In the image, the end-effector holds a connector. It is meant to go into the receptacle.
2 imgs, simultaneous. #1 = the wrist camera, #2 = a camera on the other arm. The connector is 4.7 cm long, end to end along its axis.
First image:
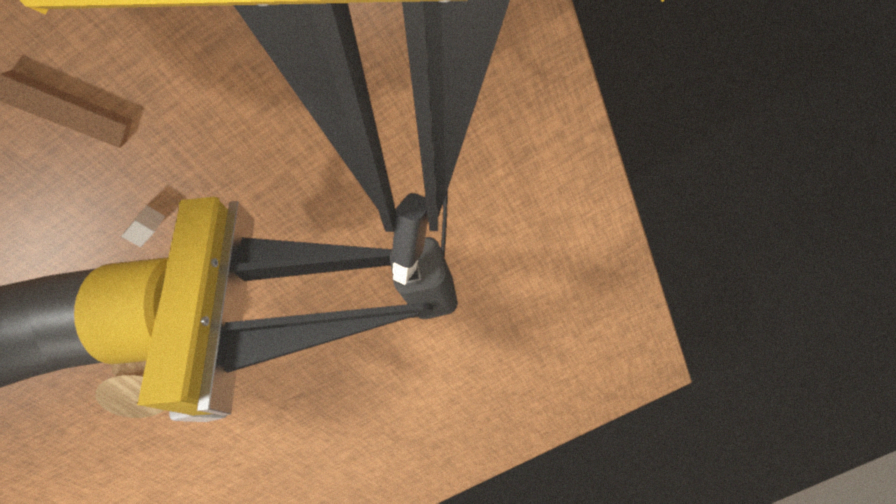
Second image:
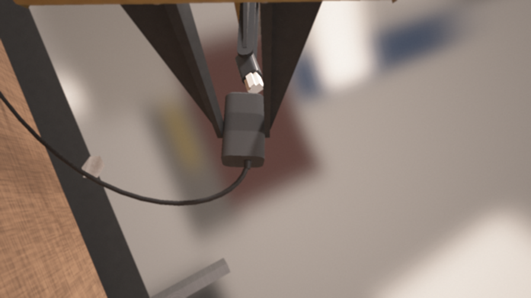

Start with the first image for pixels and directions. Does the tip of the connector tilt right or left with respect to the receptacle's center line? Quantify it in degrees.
17.4 degrees left

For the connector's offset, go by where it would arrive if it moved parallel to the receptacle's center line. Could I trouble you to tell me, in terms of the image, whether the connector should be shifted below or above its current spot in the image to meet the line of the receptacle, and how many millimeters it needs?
Above, 5.1 mm

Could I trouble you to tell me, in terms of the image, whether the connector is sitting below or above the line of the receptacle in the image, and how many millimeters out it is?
Below, 5.1 mm

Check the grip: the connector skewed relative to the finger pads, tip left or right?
Left

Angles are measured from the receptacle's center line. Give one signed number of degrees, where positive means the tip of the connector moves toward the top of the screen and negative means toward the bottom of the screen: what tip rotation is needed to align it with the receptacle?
16.0

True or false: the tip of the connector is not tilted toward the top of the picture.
True

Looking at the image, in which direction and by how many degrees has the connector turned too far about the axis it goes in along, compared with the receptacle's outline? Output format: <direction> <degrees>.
clockwise 35.8

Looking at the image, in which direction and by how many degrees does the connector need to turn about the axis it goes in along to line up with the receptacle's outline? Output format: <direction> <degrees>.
counterclockwise 35.8

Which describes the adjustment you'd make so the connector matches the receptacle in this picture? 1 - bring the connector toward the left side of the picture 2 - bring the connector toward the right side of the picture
2

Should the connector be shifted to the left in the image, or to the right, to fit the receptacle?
It should be shifted to the right.
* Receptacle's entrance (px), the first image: [410, 269]
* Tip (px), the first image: [404, 274]
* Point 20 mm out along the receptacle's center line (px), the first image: [401, 254]
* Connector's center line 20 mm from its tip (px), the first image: [408, 248]
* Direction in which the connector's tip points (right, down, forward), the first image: [-0.15, 0.65, 0.74]
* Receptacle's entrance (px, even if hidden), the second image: [249, 98]
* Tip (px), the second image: [256, 89]
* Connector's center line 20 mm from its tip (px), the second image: [250, 75]
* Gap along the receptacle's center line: 6.6 mm
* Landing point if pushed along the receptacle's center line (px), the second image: [256, 97]
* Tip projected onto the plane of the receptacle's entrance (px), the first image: [408, 279]
